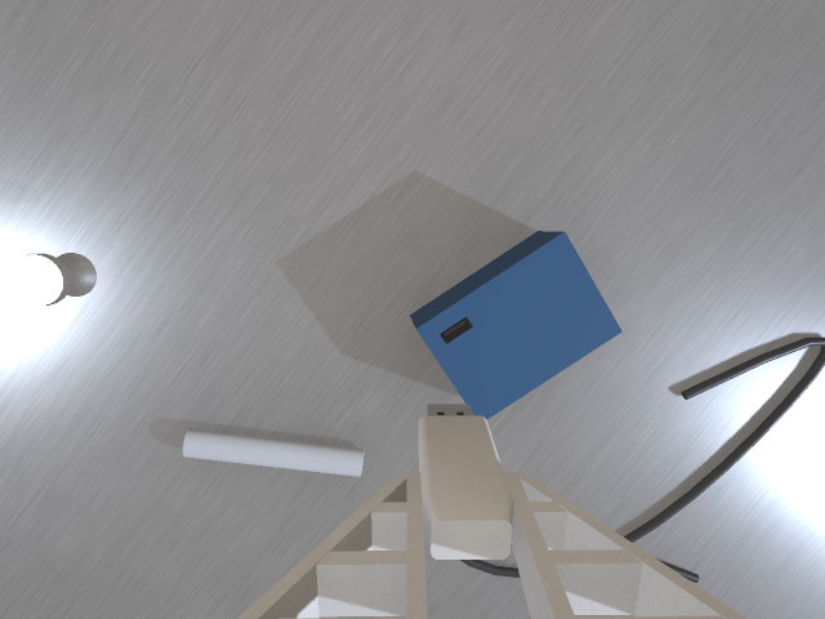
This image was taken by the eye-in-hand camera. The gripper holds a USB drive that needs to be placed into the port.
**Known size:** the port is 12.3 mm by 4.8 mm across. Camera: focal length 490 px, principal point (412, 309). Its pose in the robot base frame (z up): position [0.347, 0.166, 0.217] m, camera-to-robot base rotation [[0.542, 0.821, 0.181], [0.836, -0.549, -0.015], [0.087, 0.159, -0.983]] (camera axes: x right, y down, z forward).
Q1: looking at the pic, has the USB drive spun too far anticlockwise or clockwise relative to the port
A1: clockwise
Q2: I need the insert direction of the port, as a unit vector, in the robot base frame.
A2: [0.00, 0.00, -1.00]
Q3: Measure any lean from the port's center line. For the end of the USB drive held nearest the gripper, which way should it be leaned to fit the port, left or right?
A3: right
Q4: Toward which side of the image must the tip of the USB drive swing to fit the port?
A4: Left
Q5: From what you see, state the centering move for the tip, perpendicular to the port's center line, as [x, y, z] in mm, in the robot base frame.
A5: [-5.2, 16.1, 0.0]
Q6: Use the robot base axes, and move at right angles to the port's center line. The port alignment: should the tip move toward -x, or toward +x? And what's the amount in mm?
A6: 5.2 mm -x
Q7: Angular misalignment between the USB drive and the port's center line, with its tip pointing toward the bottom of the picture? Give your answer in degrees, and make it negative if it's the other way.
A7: -6
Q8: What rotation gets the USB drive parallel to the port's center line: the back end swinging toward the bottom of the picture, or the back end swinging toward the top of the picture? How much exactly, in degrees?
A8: 6° up
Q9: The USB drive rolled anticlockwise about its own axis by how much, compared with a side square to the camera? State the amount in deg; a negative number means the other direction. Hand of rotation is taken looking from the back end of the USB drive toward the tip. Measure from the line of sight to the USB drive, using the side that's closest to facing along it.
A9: -10
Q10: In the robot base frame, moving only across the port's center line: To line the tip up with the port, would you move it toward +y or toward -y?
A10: +y
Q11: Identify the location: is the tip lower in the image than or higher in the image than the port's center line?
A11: lower
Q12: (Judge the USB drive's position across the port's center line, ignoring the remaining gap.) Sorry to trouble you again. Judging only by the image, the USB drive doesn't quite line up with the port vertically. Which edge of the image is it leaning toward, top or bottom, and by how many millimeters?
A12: Bottom, 13.2 mm
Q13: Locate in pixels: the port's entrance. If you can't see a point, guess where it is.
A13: (456, 330)
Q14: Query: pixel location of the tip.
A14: (448, 411)
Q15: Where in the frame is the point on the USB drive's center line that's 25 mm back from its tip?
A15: (457, 461)
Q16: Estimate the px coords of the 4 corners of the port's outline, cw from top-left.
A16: (439, 334), (466, 316), (473, 326), (446, 344)
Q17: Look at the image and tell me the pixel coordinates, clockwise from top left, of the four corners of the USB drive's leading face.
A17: (427, 403), (469, 403), (469, 418), (427, 418)
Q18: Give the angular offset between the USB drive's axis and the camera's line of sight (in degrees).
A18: 28
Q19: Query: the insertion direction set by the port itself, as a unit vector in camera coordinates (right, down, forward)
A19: [-0.09, -0.16, 0.98]
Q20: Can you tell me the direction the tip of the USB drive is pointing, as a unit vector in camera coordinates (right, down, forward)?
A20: [-0.01, -0.27, 0.96]
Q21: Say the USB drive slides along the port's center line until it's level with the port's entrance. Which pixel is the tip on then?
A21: (428, 364)
